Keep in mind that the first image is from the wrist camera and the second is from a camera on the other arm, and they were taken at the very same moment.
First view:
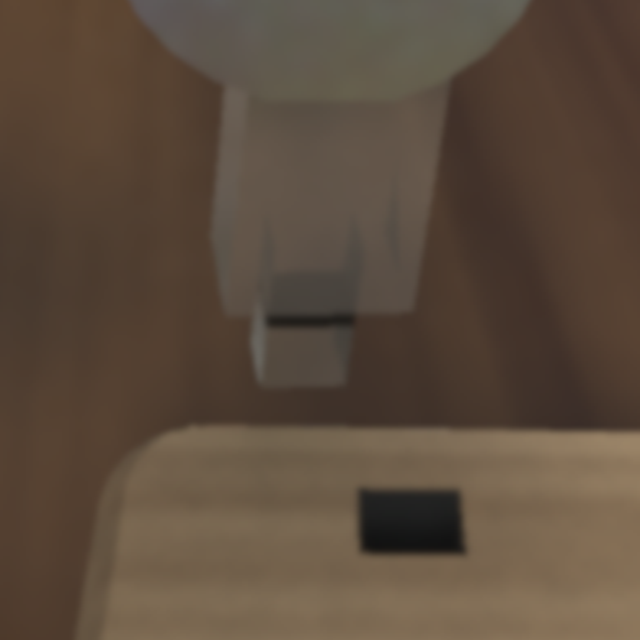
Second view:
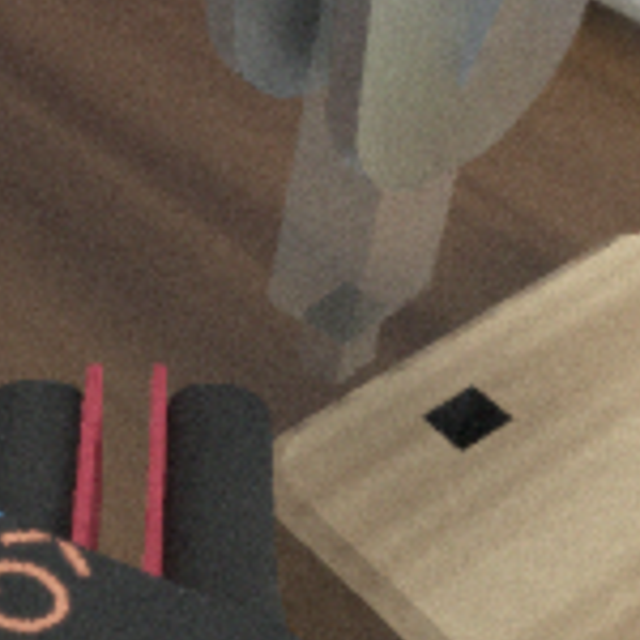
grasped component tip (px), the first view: [297, 366]
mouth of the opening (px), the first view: [410, 521]
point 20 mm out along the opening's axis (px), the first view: [426, 220]
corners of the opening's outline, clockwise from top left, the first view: [357, 487], [460, 489], [467, 556], [358, 554]
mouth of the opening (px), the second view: [467, 417]
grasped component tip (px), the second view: [334, 361]
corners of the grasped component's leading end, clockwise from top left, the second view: [295, 364], [333, 335], [372, 358], [334, 388]
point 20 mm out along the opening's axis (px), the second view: [522, 221]
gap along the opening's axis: 2.6 mm
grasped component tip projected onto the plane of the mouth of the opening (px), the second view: [329, 385]
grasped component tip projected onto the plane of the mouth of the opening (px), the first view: [297, 399]

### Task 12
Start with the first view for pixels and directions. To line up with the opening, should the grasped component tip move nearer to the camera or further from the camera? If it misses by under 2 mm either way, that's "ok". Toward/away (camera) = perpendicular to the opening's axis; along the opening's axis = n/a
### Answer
nearer

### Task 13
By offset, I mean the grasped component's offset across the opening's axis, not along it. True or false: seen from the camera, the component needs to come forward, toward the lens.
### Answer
True

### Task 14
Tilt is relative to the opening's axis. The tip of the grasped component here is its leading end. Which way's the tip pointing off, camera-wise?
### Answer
Toward the camera.

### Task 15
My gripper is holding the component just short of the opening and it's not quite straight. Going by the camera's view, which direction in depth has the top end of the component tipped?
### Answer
Away from the camera

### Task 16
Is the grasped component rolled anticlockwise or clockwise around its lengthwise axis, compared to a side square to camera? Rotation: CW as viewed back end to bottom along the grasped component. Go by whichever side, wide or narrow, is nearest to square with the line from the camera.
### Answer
anticlockwise

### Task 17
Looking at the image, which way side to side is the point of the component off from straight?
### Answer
Left

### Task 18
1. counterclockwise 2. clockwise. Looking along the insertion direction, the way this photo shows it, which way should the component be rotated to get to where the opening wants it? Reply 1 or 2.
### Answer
2

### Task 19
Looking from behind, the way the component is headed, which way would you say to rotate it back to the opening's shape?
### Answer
Clockwise.

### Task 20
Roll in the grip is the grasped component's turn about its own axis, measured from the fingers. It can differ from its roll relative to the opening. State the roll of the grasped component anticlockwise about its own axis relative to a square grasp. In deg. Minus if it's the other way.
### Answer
9.9

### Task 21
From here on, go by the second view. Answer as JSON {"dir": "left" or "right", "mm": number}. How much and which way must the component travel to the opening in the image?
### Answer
{"dir": "right", "mm": 10.6}

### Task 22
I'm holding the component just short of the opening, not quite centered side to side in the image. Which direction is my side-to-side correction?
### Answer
Rightward.
